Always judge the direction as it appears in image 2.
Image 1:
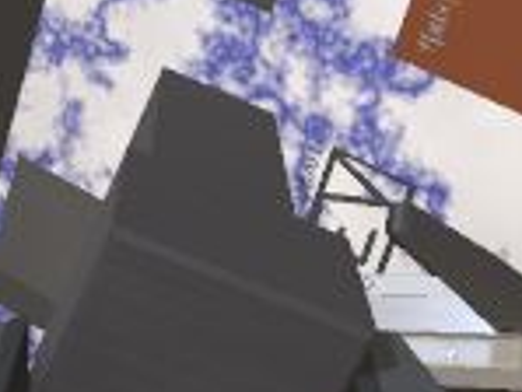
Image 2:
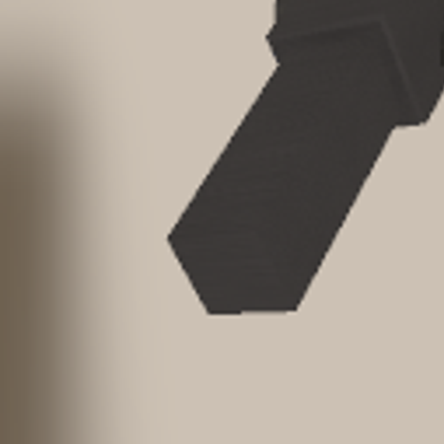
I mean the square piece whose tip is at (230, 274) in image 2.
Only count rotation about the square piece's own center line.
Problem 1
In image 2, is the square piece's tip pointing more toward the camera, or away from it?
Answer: toward
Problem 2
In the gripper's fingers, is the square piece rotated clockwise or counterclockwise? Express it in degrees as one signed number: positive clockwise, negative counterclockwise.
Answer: -22
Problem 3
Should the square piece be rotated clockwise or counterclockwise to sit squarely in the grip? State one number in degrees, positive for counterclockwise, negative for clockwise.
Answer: -22
